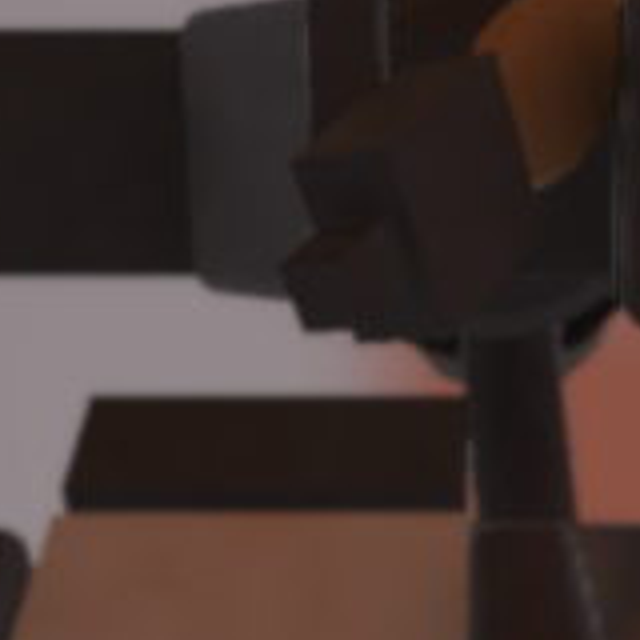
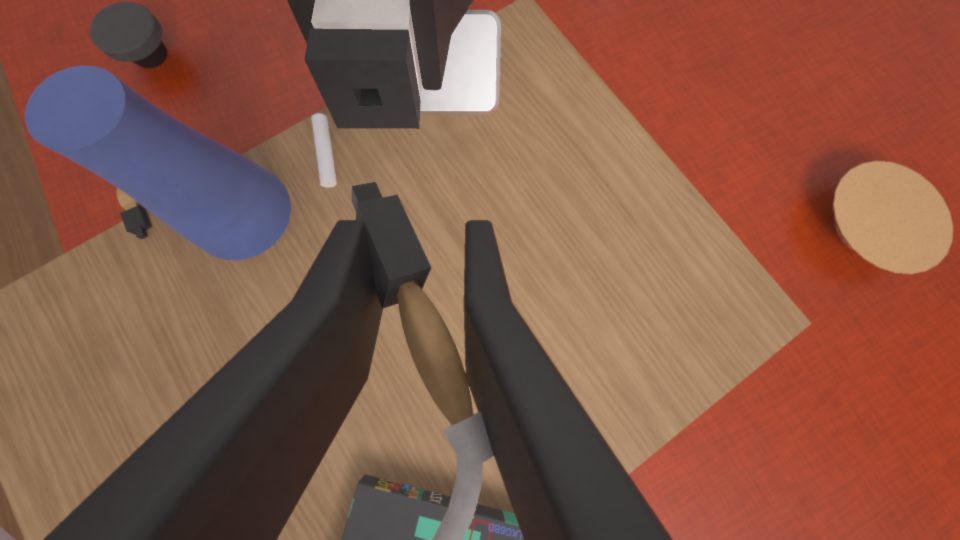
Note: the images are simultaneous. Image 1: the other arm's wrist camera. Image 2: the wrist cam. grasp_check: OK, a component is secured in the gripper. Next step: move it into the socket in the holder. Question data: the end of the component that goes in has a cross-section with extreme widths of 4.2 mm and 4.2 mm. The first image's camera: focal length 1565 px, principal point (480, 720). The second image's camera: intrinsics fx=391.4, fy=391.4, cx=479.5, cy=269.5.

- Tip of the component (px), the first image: (319, 299)
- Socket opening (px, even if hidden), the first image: (295, 544)
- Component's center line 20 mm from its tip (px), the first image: (475, 151)
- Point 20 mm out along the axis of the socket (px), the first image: (324, 323)
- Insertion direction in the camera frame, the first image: [0.00, 0.71, -0.71]
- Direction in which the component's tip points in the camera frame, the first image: [-0.43, 0.64, -0.64]
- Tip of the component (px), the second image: (363, 191)
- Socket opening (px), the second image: (368, 98)
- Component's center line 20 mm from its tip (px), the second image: (405, 289)
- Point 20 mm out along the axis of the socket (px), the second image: (357, 192)
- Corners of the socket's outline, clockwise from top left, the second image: (352, 88), (377, 88), (382, 106), (359, 106)
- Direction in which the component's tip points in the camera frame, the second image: [-0.43, -0.85, 0.29]
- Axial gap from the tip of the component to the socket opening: 18.1 mm
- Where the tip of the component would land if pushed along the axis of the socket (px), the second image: (371, 108)
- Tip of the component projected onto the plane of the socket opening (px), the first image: (291, 500)
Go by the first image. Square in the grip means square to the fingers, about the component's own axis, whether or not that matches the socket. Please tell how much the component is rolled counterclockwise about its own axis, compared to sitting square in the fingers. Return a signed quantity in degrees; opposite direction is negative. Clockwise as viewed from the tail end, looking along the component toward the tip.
-18
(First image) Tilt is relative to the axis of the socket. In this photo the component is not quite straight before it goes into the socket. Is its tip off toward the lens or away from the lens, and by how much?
Away from the lens, 5°
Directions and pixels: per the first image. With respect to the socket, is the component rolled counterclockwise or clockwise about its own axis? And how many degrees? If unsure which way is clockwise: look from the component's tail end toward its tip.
Clockwise, 18°
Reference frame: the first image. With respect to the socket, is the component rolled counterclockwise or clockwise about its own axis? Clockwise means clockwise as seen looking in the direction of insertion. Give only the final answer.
Clockwise
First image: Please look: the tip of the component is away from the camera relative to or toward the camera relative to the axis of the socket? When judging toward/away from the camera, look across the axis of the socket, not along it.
Toward
